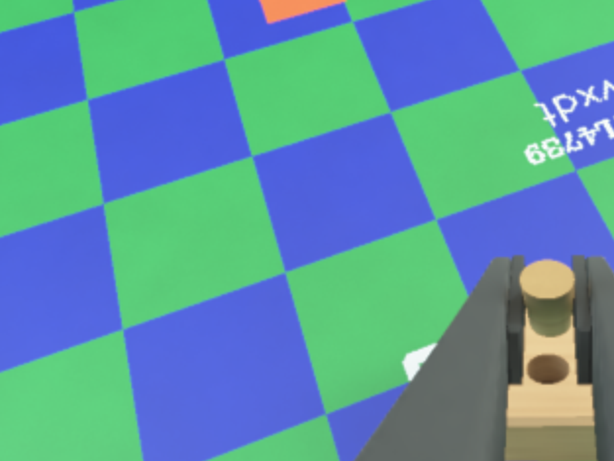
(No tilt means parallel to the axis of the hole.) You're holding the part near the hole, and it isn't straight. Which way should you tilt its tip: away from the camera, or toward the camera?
toward
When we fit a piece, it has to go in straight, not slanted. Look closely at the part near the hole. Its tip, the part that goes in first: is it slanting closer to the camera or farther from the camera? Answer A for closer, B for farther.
B
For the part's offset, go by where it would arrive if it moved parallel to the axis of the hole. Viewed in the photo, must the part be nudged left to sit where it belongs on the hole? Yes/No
Yes
